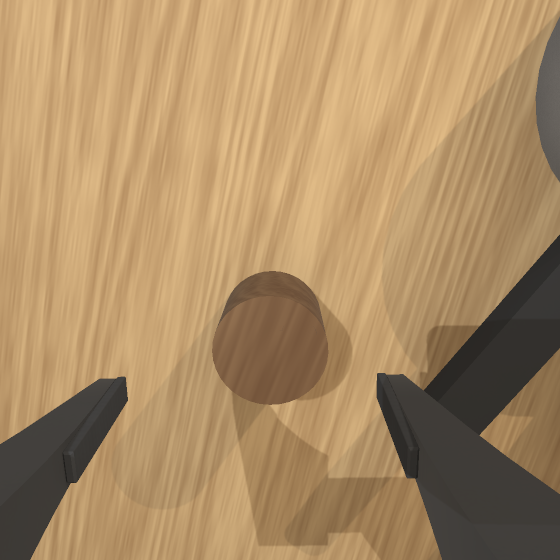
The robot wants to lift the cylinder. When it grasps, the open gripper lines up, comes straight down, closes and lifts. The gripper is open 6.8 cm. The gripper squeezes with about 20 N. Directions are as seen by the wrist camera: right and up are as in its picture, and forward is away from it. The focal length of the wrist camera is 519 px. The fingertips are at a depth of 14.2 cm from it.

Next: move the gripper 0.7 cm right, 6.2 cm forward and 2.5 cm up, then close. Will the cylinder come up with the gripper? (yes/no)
no

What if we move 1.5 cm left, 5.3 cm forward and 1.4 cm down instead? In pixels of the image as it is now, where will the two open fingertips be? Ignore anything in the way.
(128, 394) and (309, 391)

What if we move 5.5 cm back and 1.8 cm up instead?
(31, 350) and (437, 343)
